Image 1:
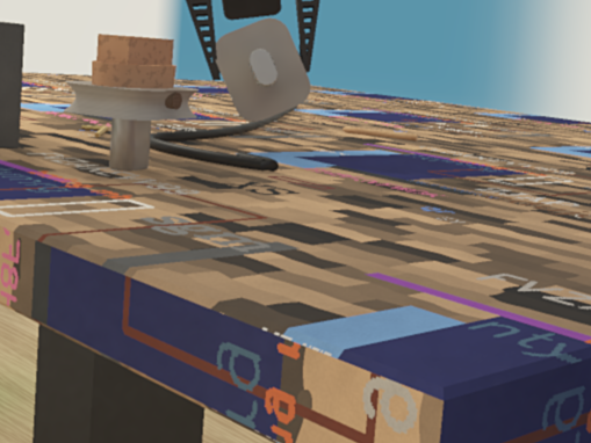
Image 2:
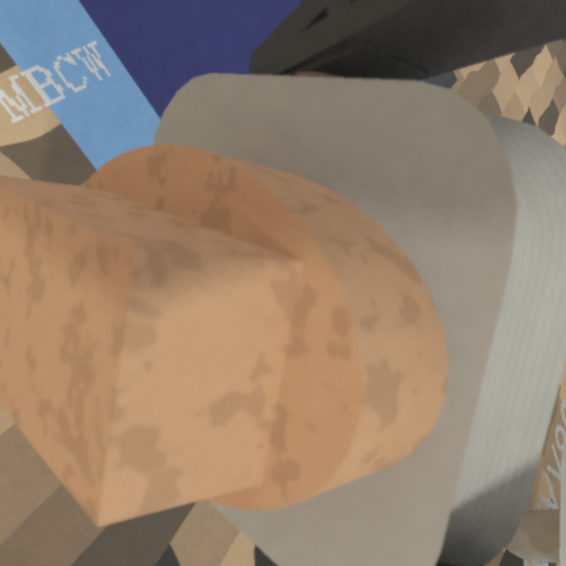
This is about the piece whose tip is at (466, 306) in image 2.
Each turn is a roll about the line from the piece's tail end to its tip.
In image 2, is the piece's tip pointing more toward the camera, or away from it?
away
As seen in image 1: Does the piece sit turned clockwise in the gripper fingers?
no
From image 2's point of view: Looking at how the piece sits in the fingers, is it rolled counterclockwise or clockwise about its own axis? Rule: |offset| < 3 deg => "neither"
clockwise
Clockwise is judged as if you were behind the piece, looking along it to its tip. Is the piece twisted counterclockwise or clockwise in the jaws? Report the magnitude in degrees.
clockwise, 17 deg
